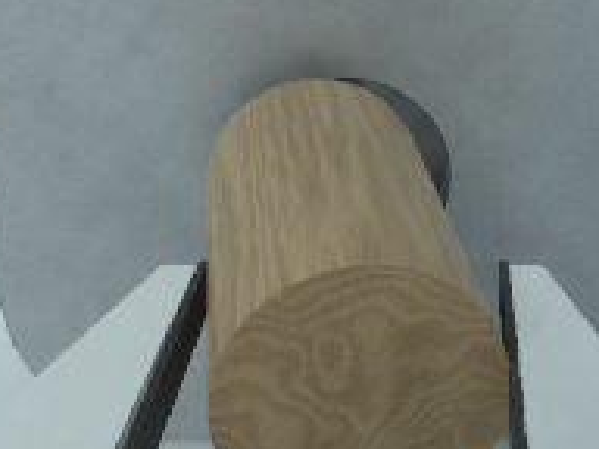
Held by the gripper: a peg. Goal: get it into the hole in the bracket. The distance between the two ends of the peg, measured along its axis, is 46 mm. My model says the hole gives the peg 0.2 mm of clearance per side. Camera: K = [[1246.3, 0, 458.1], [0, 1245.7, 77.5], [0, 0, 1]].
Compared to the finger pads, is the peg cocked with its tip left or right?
left
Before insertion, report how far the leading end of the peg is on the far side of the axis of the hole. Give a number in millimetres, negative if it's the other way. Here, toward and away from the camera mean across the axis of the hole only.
-0.6
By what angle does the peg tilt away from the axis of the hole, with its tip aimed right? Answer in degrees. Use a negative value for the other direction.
-8
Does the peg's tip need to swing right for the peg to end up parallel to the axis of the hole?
yes
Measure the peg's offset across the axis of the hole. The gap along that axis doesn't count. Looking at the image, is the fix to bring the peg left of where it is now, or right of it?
The fix is to bring it right.
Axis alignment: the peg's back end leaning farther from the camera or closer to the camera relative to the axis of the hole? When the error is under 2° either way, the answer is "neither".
neither
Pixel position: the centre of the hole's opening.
(347, 176)
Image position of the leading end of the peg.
(314, 179)
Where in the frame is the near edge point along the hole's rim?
(360, 78)
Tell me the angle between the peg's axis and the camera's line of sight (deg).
23°
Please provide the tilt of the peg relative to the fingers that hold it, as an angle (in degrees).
10°
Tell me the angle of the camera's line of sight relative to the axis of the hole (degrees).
23°
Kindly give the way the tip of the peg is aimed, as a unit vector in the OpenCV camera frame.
[-0.19, -0.30, 0.93]
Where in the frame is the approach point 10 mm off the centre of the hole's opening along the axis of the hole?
(343, 212)
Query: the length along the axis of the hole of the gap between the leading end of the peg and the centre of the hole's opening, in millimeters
3.3 mm
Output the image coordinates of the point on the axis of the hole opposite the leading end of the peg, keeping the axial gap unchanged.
(346, 187)
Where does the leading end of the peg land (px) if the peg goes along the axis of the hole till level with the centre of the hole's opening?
(316, 168)
